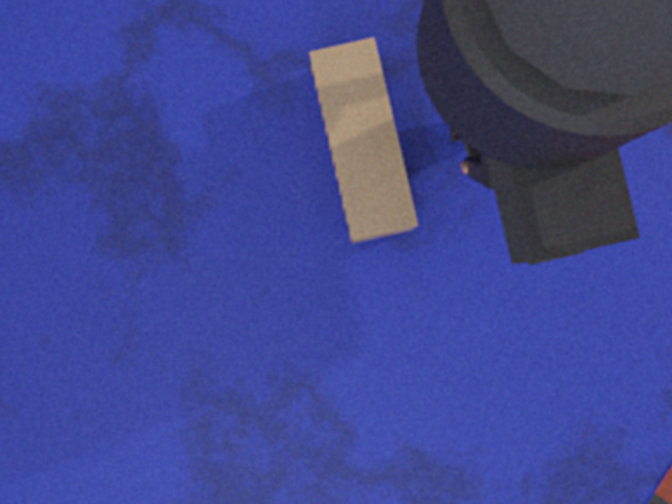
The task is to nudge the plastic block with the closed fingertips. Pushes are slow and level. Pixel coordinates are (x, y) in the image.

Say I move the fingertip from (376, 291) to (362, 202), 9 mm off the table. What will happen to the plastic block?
It slides along with almost no turn.
